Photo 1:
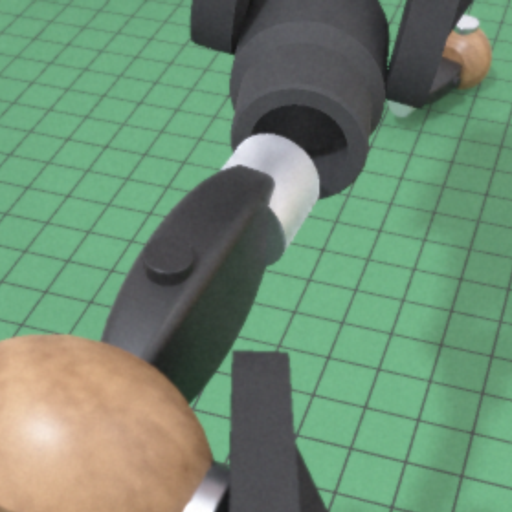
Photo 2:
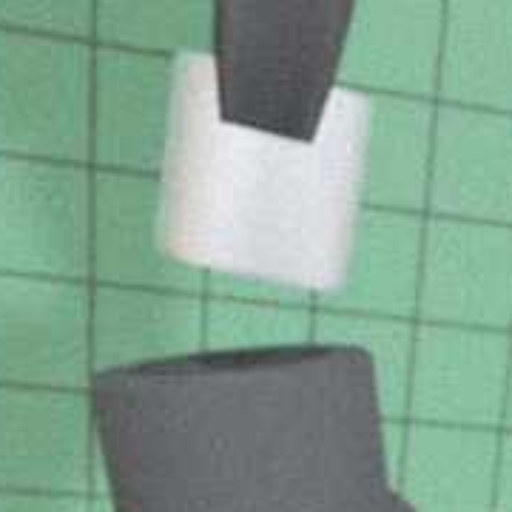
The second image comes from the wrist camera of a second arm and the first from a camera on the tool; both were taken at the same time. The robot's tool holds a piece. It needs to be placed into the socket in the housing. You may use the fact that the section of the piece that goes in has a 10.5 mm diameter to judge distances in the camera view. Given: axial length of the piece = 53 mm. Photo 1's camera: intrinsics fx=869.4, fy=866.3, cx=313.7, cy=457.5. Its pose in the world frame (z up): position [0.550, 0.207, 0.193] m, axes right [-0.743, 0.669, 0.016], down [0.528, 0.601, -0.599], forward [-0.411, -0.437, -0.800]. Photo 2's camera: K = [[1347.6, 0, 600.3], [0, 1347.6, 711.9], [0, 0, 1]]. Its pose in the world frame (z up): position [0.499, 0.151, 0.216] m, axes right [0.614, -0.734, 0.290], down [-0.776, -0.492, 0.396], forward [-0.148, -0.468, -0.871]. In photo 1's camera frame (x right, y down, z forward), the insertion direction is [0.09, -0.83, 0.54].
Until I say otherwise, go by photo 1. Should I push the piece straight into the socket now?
No. Tilt the piece's rear end 17° right, pivoting on its tip. Shift the piece 1.8 mm right. Then slide it straight in.
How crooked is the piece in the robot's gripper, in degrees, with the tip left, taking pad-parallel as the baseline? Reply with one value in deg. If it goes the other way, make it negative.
-24
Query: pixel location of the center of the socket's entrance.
(298, 148)
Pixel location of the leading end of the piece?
(278, 173)
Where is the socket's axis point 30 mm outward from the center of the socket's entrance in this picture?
(267, 344)
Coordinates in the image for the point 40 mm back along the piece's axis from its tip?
(98, 434)
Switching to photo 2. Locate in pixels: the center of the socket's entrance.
(232, 360)
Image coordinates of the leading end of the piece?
(250, 269)
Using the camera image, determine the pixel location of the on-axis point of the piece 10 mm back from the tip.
(276, 81)
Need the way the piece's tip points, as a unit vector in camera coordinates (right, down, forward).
[-0.22, 0.92, 0.31]
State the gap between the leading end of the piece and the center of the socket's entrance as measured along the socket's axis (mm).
4.9 mm
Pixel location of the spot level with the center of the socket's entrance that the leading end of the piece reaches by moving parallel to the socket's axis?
(264, 357)
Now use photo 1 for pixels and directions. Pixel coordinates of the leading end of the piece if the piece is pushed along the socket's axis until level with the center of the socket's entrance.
(283, 146)
